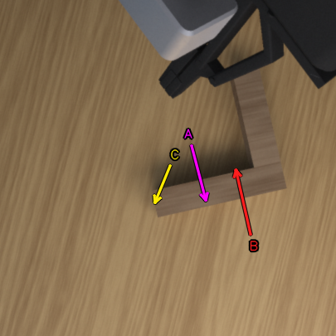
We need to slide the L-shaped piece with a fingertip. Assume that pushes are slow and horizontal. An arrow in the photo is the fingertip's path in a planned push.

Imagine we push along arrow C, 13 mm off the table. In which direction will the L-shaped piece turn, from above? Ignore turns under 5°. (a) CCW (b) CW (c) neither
a
